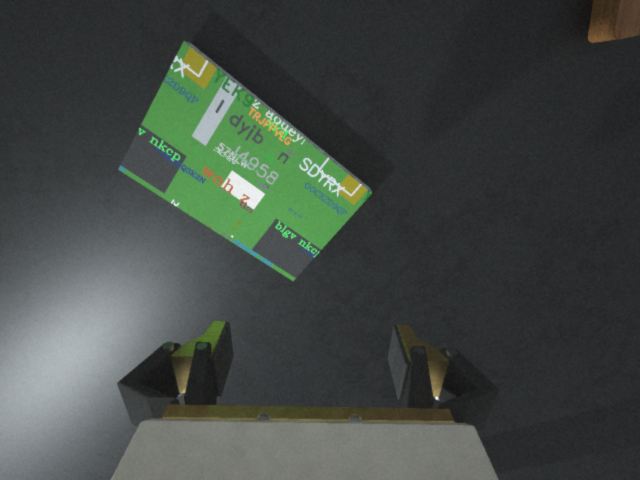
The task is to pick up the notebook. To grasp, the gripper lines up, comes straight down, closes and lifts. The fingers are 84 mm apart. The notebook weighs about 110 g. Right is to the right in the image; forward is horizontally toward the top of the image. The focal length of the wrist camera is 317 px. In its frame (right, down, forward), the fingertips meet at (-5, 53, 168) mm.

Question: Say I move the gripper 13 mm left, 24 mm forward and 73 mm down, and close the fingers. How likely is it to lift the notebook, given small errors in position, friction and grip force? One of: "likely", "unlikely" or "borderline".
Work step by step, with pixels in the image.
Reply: Open fingertips: (234, 237) and (354, 240)
Their height above the table: 7 mm
Way in: a finger hits the notebook at (233, 242).
Answer: unlikely
